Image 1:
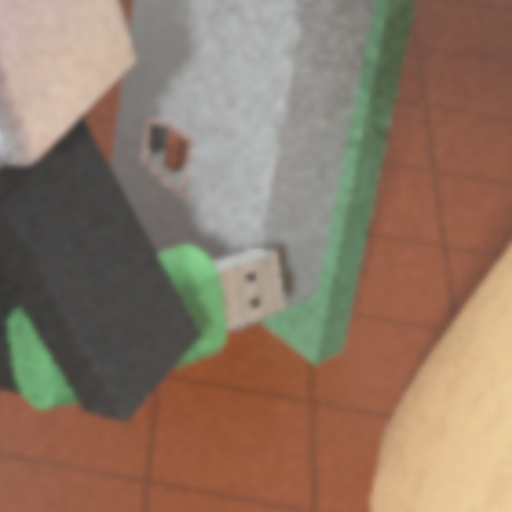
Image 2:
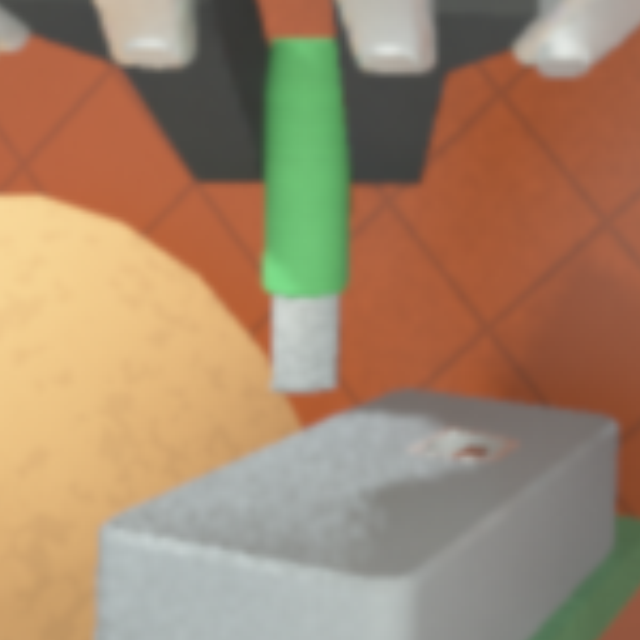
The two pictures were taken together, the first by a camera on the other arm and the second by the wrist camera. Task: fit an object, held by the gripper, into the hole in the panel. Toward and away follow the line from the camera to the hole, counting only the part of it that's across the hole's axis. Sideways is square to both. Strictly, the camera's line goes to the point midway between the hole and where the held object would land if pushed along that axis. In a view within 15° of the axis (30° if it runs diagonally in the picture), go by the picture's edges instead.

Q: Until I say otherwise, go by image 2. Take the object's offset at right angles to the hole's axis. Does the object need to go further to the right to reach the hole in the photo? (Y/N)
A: Y
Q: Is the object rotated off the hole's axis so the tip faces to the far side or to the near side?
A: far side
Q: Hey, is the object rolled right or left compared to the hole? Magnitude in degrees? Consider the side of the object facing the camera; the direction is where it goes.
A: right, 27 degrees
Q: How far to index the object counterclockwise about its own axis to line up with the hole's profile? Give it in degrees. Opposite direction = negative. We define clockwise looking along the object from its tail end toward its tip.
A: -27
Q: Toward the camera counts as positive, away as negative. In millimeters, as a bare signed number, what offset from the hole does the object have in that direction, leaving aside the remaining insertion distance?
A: -16
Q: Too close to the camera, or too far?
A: Too far.
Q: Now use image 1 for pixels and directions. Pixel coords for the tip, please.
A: [263, 276]
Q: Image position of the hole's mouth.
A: [166, 153]
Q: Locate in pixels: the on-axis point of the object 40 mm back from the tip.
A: [40, 355]
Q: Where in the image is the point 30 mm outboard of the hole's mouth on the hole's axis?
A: [8, 213]
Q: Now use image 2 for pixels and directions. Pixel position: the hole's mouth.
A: [467, 445]
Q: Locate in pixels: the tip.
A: [306, 382]
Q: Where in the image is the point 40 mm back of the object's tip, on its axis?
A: [310, 50]
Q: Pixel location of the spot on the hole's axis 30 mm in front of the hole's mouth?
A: [479, 174]
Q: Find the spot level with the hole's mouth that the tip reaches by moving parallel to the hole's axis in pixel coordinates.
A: [305, 407]
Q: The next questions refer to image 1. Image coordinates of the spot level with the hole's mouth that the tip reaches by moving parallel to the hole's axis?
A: [278, 270]
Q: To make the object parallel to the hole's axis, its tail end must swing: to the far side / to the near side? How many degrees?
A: far side, 2 degrees
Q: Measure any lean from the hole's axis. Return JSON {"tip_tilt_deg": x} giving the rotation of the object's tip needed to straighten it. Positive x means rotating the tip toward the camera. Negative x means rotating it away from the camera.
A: {"tip_tilt_deg": 2}
